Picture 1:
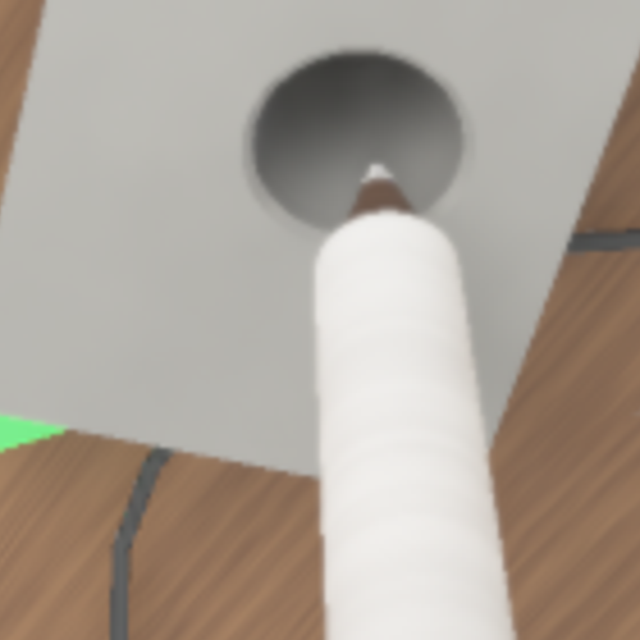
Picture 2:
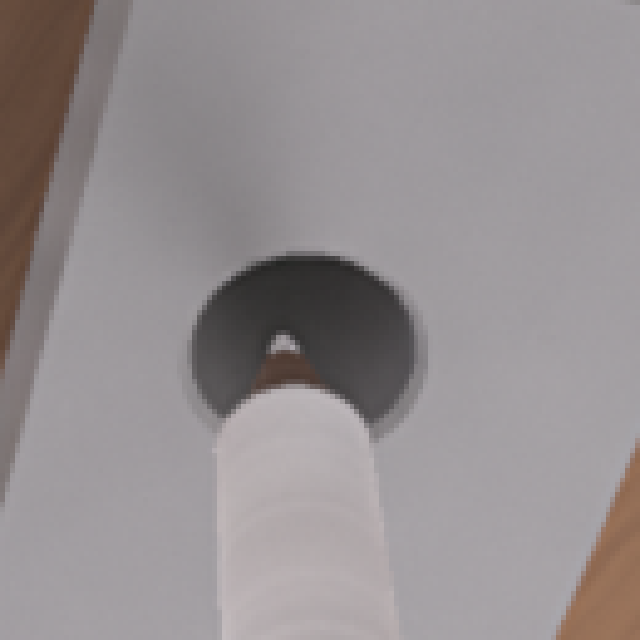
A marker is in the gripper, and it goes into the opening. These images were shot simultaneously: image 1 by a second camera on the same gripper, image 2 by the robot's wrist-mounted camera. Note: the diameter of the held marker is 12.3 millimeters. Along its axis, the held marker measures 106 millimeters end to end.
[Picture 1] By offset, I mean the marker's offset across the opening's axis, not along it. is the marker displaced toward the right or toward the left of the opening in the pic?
toward the right
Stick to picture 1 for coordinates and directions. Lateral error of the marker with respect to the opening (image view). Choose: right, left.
Right
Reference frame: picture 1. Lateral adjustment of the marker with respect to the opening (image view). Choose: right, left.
Left
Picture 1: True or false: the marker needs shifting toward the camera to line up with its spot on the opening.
True
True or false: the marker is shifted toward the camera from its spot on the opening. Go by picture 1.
False
